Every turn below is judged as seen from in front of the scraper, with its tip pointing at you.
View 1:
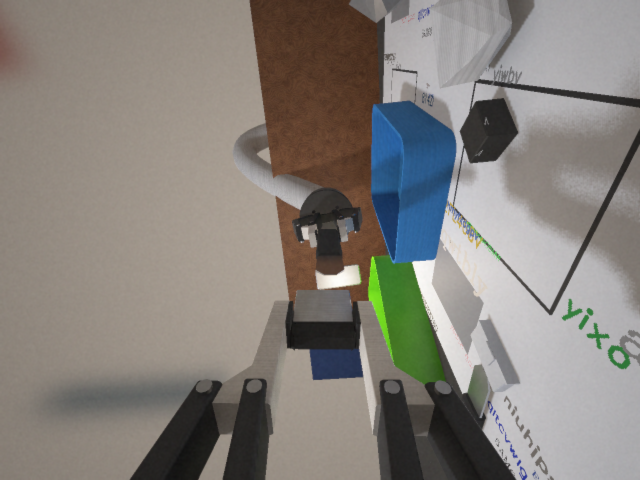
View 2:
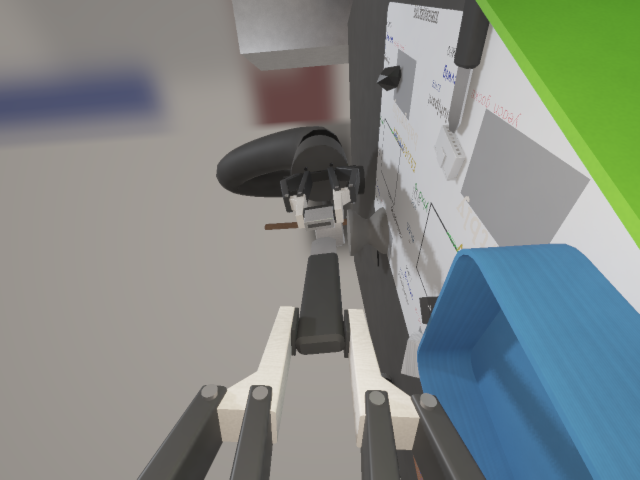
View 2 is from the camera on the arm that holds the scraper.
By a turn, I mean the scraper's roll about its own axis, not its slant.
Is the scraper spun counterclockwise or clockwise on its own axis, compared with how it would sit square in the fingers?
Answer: Clockwise

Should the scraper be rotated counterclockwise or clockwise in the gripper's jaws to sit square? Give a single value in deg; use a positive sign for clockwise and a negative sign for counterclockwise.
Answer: -10
